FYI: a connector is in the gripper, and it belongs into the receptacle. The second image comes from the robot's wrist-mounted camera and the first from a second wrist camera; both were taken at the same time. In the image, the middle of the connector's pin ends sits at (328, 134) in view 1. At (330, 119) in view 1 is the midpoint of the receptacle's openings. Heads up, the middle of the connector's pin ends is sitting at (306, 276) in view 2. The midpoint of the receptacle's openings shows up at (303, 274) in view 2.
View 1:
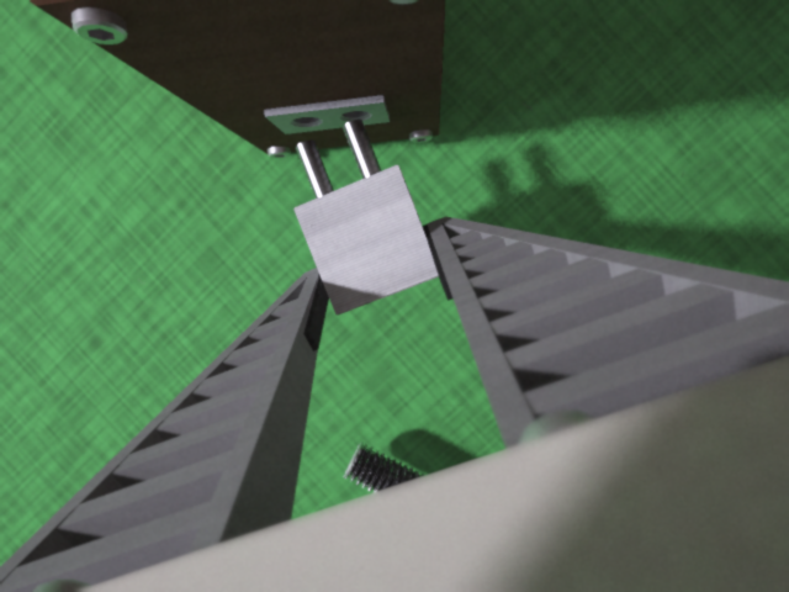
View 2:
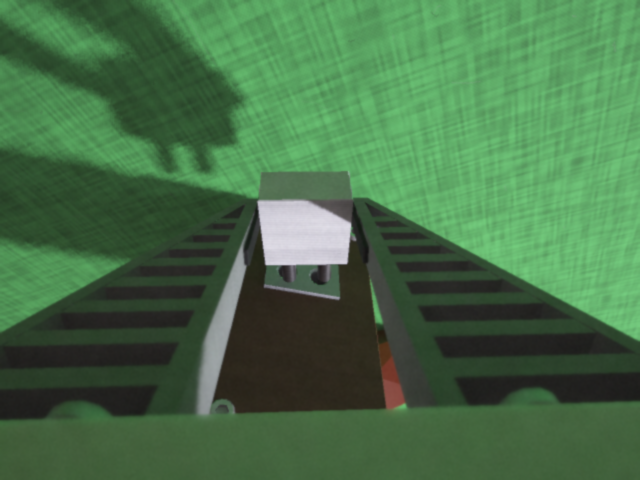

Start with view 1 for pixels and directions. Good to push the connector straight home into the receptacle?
No. Swing the connector's tail end 15.9° left and 2.5° to the far side, pivoting on its tip. Shift the connector 0.9 mm right and 5.0 mm to the far side. Then slide it straight in.

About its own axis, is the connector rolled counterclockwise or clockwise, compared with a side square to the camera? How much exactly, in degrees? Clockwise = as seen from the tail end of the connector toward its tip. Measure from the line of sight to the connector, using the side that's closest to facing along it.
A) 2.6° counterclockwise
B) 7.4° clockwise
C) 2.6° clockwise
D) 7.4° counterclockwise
D
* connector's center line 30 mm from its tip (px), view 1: (376, 255)
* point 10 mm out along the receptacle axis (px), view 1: (334, 161)
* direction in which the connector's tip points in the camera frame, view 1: [-0.36, -0.93, -0.05]
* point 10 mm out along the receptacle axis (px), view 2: (311, 256)
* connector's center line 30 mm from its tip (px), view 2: (305, 211)
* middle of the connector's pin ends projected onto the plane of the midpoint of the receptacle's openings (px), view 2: (303, 285)
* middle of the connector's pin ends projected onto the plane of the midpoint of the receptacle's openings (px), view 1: (326, 112)
